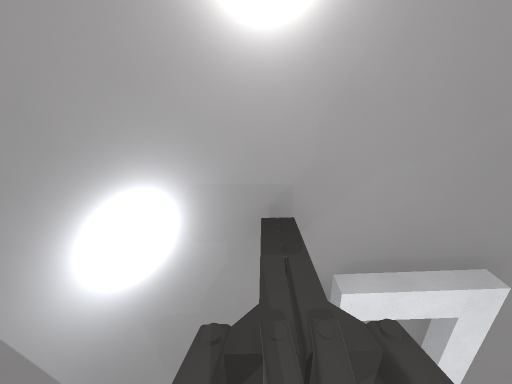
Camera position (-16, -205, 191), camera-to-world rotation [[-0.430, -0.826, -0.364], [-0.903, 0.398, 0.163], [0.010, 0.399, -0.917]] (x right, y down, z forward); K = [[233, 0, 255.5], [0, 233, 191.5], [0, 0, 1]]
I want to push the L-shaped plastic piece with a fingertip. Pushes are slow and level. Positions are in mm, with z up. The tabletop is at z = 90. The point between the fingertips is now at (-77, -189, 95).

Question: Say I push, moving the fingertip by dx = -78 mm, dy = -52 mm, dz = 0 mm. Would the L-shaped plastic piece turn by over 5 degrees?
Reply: Yes
